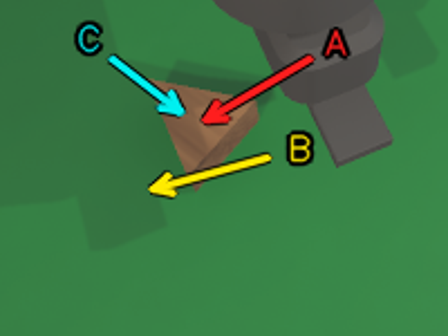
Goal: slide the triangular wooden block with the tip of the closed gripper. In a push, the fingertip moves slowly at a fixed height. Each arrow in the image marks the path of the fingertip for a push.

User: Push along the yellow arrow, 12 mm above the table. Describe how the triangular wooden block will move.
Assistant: It slides, and turns clockwise by about 25° (seen from above).
